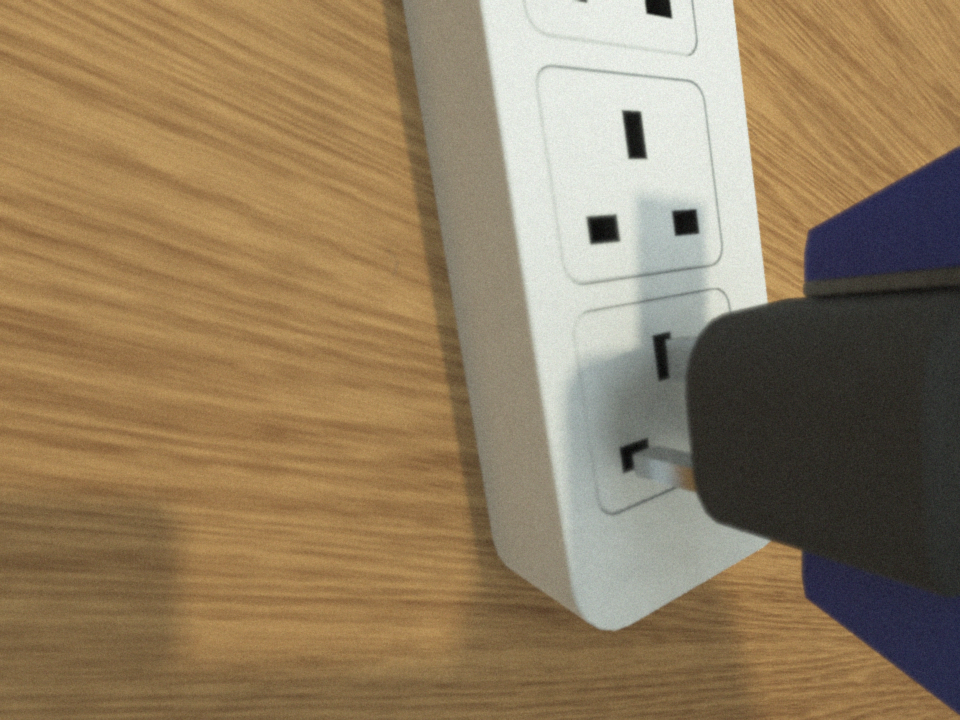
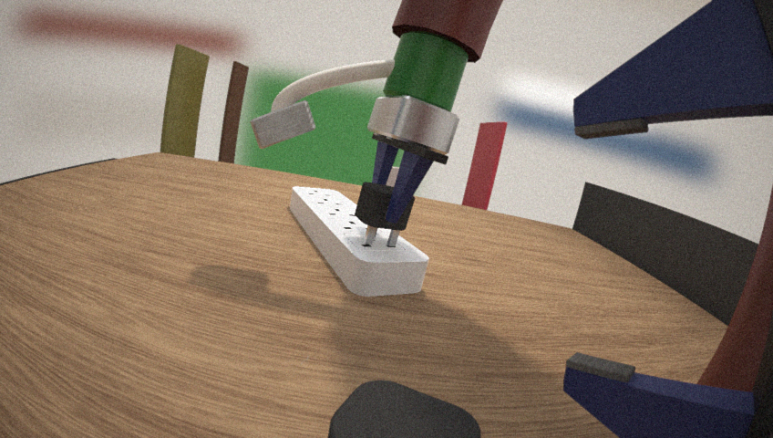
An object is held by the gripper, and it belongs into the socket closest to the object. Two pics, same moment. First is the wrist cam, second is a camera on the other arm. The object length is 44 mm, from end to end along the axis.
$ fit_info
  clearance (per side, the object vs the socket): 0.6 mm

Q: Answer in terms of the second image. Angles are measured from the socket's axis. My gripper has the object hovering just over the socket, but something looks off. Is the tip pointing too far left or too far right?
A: Too far left.
